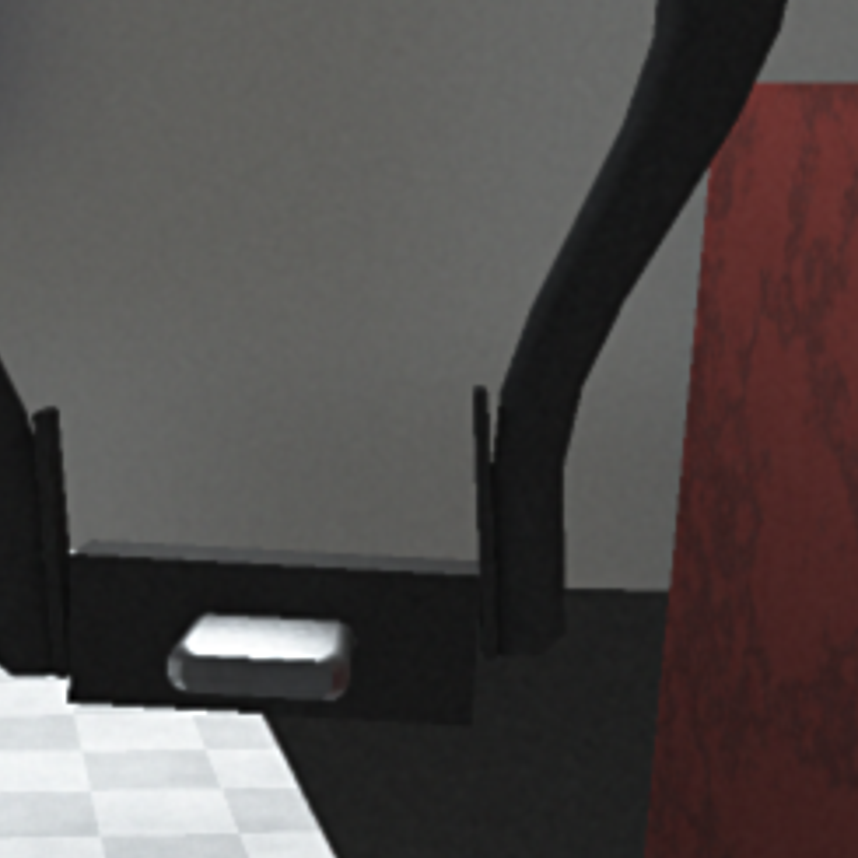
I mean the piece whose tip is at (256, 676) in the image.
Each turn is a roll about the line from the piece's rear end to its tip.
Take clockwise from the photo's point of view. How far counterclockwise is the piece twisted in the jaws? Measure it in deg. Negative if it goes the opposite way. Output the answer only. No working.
-6
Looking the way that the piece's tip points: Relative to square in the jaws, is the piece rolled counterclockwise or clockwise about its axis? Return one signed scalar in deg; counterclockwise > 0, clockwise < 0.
6
